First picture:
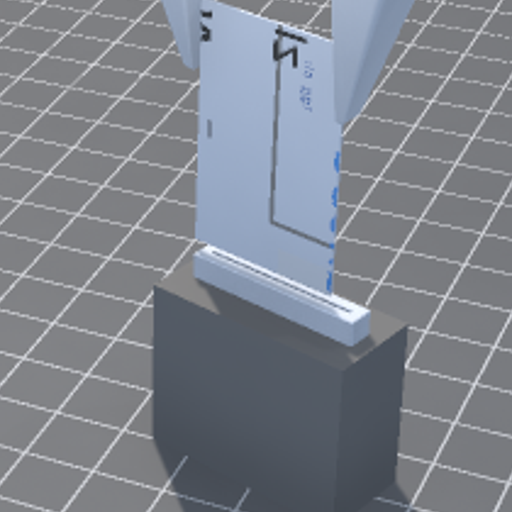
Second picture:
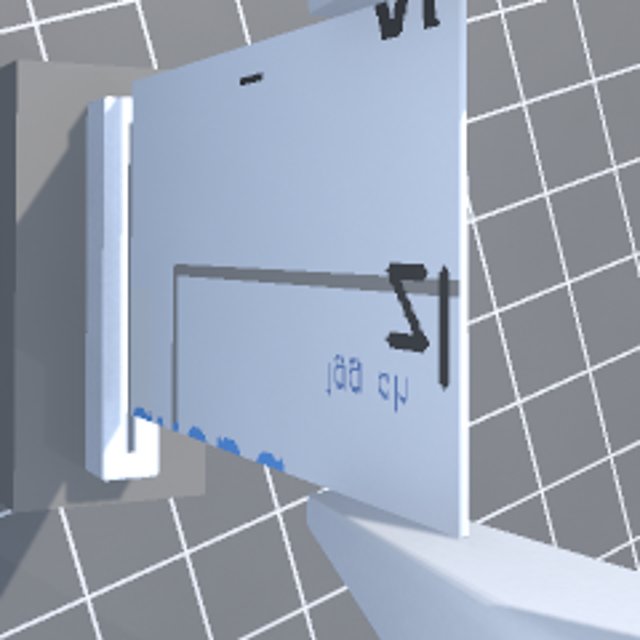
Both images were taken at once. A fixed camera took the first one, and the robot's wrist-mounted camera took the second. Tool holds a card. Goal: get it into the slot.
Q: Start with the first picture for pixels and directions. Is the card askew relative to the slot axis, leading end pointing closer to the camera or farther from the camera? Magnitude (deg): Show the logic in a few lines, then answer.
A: Leading end at (261, 266)
50 mm back along its center line: (268, 127)
If it were straight, that would be at (267, 128)
The difference has a component of 0.9 px farther from the camera
At about 1.53 px/mm, that's 0.9 / 1.53 = 0.6 mm
Its back end leans asin(0.6 / 50) = 1° that way, so its leading end points closer to the camera
=> Closer, 1°
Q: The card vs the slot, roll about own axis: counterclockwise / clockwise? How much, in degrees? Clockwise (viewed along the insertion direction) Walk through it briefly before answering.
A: Across its leading end, its midline runs from (199, 239) to (327, 295)
Matched to the slot, that would run from (199, 239) to (327, 295)
So it's rolled about 0°
=> 0°
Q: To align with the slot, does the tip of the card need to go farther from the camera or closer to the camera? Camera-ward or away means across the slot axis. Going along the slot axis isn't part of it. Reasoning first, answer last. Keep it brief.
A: The first picture: leading end at (261, 266), slot at (280, 280)
The second picture: leading end at (133, 247), slot at (132, 287)
Let g be the gap along the axis, d the offset away from the first picture's camera, and s the offset to the right in the first picture
s ≈ -6.0 mm
In the first picture it looks 4.2 mm out along the axis: 0.85 g + 0.53 d = 4.2
In the second picture it looks -6.5 mm across the axis (down is positive): -0.69 d + 0.73 s = -6.5
Solving: g = 3.0 mm, d = 3.1 mm
=> Closer
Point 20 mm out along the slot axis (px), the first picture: (282, 226)
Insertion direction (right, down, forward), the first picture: [0.03, 0.86, 0.51]
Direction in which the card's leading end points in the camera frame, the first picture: [0.03, 0.87, 0.50]
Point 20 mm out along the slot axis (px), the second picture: (180, 293)
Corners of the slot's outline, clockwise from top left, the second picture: (129, 129), (136, 129), (135, 446), (127, 447)
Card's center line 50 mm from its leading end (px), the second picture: (283, 251)
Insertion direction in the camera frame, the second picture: [-0.40, 0.02, 0.91]
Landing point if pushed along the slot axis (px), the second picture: (126, 247)
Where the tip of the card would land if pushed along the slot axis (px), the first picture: (261, 274)
